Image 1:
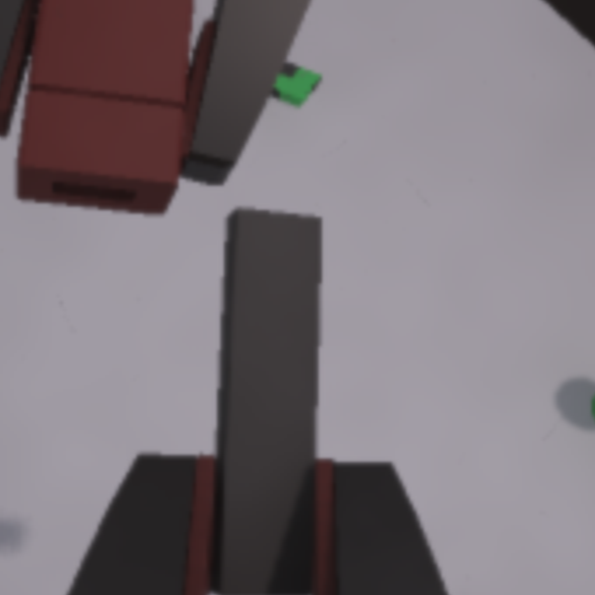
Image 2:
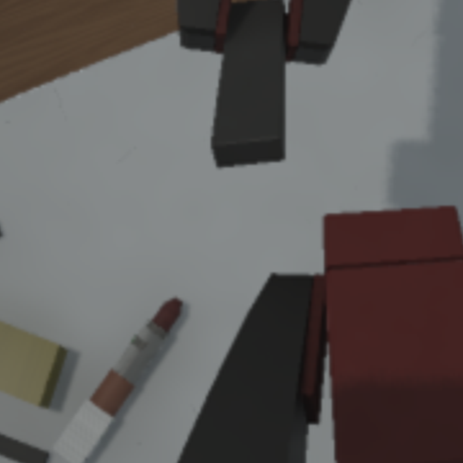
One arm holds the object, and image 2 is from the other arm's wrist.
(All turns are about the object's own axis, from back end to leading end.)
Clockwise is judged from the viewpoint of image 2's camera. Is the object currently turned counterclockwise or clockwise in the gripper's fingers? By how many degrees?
Counterclockwise, 16°

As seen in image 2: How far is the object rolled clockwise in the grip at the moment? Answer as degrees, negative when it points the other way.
-16

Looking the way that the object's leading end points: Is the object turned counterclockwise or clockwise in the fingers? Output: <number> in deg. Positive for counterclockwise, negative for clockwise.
-16
